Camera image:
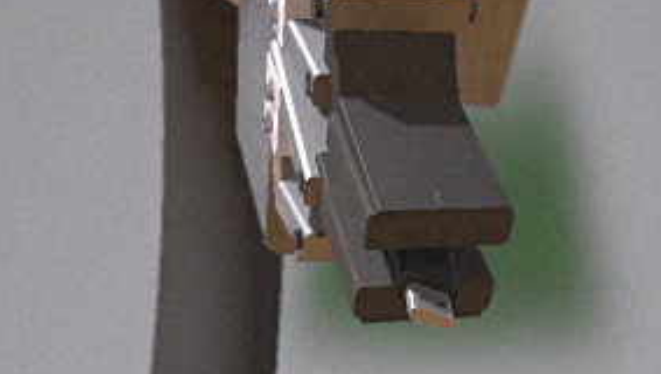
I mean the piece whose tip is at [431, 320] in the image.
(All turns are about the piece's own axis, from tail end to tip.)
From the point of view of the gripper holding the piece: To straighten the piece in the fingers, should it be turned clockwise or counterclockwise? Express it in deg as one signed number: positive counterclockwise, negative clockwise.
-17.9
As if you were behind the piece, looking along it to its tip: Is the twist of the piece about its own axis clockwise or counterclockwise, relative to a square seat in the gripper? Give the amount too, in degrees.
17.9° counterclockwise
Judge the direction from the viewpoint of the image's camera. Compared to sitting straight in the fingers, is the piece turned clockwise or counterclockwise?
Clockwise
